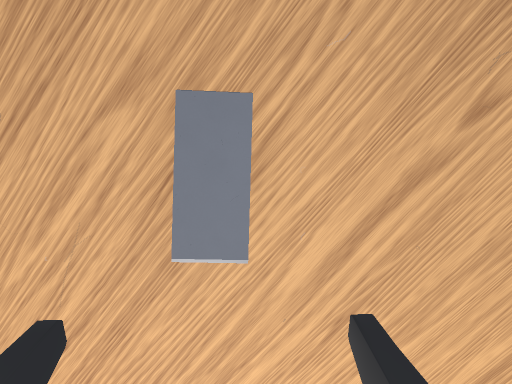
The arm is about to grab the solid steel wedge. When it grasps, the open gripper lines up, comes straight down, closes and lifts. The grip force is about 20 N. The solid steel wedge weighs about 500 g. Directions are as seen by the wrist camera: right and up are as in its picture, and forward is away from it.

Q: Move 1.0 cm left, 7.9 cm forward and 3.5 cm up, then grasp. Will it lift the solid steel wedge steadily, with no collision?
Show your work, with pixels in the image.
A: Open fingertips: (126, 204) and (291, 203)
Their height above the table: 2.8 cm
Way in: clear.
Between the pads: nothing. They close 0.4 cm short of it.
Answer: No.

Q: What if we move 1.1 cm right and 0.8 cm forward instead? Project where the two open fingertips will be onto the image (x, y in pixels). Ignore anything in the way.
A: (112, 321) and (377, 316)

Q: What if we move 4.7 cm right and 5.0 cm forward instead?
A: (233, 286) and (425, 283)
